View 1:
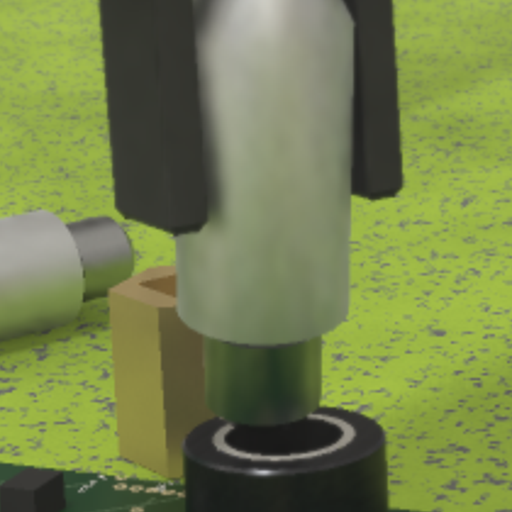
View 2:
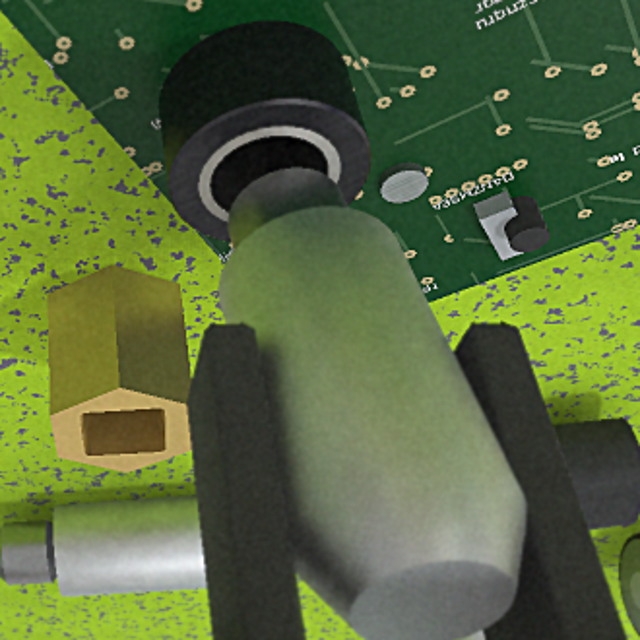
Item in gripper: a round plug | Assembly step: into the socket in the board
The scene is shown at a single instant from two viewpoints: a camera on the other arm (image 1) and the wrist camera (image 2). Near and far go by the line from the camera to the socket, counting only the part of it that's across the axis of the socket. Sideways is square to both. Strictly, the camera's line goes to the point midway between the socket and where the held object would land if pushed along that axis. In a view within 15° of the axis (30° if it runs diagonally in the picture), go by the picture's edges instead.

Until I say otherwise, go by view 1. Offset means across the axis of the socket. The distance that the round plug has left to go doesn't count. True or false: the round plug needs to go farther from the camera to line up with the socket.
False
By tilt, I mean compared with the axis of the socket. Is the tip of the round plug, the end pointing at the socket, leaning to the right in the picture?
No
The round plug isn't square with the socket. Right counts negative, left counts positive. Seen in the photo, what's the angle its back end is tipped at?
-3°
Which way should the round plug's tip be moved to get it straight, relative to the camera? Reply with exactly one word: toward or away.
toward
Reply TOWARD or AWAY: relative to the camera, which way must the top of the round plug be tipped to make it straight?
AWAY
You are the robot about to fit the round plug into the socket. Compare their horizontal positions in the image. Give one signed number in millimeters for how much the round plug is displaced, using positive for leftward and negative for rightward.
+2.3 mm
